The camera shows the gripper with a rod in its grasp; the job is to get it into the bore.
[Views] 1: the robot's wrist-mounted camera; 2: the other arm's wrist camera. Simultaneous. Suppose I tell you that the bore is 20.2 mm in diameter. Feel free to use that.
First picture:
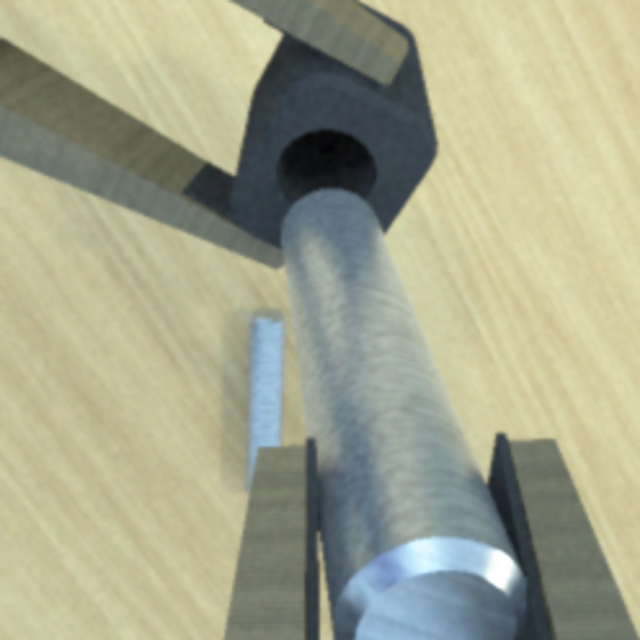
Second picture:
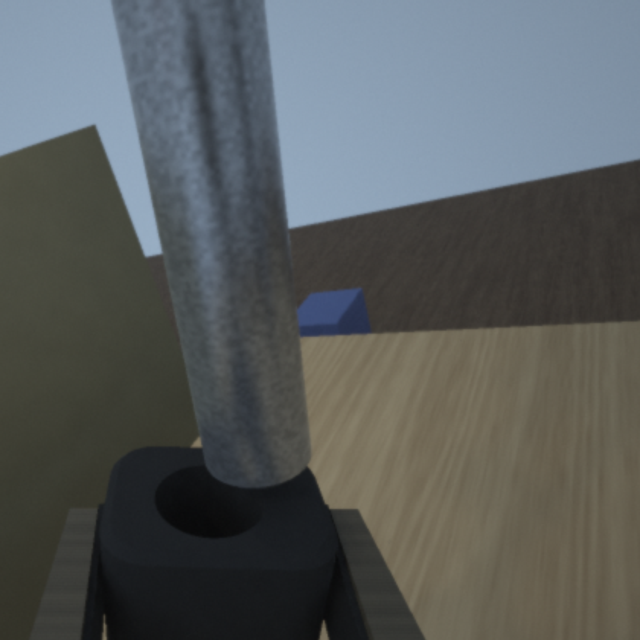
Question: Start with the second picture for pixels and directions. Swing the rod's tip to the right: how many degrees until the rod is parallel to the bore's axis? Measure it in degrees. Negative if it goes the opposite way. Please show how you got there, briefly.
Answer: Tip at x=258, y=462
50 mm back along its center line: x=216, y=190
If it were straight, that would be at x=286, y=184
The difference has a component of 69.8 px to the left
At about 6.77 px/mm, that's 69.8 / 6.77 = 10.3 mm
Its back end leans asin(10.3 / 50) = 12° that way, so its tip points to the right
Final answer: -12
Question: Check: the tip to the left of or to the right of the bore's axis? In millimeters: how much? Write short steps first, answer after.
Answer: Tip at x=258, y=462, bore at x=209, y=498
Gap along the axis ≈ 4.2 mm
Pushed straight in, it lands at x=256, y=480
Its miss has a component of 45.7 px to the right
Scale that way ≈ 5.39 px/mm
Offset = 45.7 / 5.39 = 8.5 mm
Final answer: Right, 8.5 mm
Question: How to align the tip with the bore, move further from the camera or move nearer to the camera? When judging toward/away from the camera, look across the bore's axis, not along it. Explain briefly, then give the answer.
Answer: The second picture: tip at x=258, y=462, bore at x=209, y=498
The first picture: tip at x=329, y=231, bore at x=326, y=174
Let g be the gap along the axis, d the offset away from the second picture's camera, and s the offset to the right in the second picture
s ≈ 8.5 mm
In the second picture it looks 7.3 mm out along the axis: 0.77 g + 0.63 d - 0.04 s = 7.3
In the first picture it looks 0.9 mm across the axis (right is positive): 0.82 d - 0.57 s = 0.9
Solving: g = 4.2 mm, d = 7.0 mm
Final answer: Nearer
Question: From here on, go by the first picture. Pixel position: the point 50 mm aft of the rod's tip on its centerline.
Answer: x=363, y=360
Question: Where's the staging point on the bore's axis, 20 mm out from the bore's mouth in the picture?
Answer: x=325, y=228
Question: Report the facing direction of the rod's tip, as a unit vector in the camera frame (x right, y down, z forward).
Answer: [-0.11, -0.36, 0.93]
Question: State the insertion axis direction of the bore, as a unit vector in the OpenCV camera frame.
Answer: [0.00, -0.52, 0.86]
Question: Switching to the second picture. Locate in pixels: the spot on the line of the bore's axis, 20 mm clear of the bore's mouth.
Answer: x=214, y=403
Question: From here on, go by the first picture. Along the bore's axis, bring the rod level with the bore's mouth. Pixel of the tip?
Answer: x=329, y=220
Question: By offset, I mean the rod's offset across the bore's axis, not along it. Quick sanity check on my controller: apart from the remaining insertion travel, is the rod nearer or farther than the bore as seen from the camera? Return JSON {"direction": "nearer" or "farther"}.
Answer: {"direction": "farther"}
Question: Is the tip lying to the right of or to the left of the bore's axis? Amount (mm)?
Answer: Right, 0.8 mm
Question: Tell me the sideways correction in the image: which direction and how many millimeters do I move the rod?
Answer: Left, 0.8 mm
